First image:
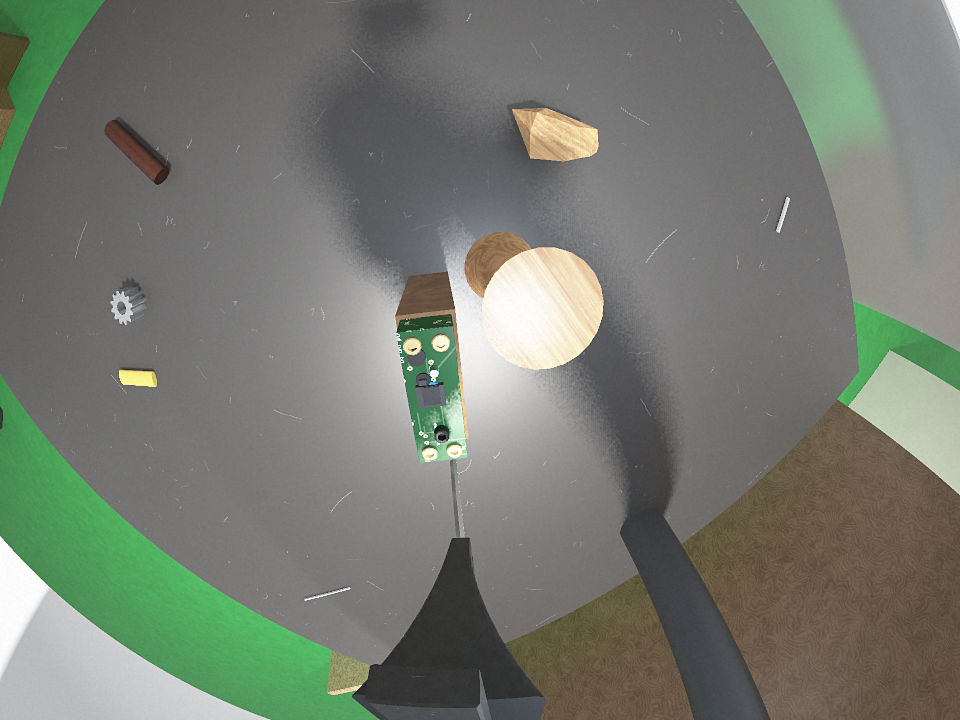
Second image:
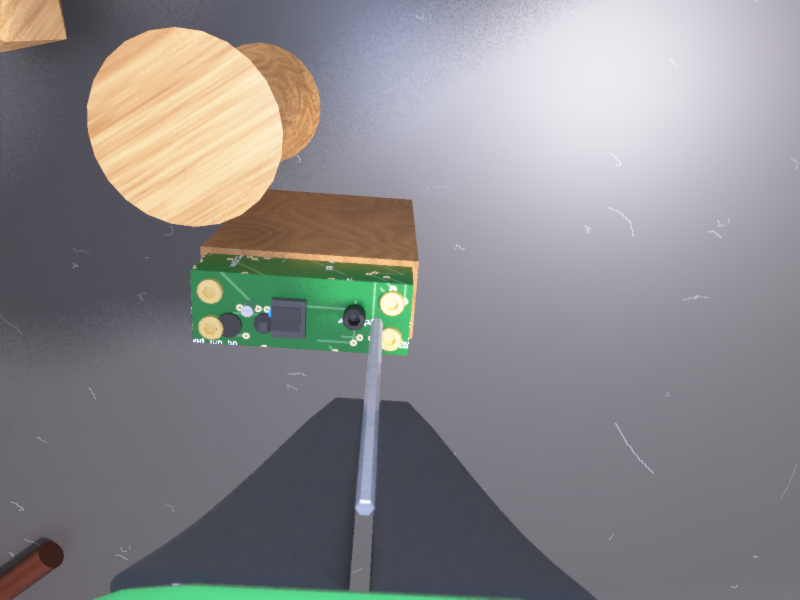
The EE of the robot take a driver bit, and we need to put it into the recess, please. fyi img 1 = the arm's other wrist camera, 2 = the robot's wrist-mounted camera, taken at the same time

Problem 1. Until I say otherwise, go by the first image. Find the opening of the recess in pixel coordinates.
[441, 437]
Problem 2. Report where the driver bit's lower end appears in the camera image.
[453, 461]
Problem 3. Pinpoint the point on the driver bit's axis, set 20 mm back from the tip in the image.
[456, 496]
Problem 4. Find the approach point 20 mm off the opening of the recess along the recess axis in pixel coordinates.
[443, 468]
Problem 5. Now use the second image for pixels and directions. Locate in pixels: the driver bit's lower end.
[377, 322]
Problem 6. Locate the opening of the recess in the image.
[353, 320]
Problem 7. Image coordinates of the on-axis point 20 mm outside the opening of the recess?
[348, 351]
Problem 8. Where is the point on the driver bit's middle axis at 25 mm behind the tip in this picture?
[374, 365]
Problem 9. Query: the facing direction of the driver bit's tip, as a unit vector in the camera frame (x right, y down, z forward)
[-0.02, -0.34, 0.94]
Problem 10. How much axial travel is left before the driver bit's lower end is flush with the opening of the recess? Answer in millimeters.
8.8 mm
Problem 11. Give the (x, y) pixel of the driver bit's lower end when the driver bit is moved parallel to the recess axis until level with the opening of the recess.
[377, 310]
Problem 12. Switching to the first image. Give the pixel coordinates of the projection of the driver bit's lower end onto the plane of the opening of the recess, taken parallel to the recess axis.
[452, 448]
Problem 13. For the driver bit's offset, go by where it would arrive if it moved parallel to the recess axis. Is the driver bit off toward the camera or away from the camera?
away from the camera
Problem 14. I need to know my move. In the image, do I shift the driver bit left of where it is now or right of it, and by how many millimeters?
Left of it, 3.8 mm
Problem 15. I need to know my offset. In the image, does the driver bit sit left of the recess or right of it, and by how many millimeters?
Right of it, 3.8 mm
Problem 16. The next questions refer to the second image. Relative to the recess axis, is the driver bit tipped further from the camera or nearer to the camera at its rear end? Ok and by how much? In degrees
0.0°
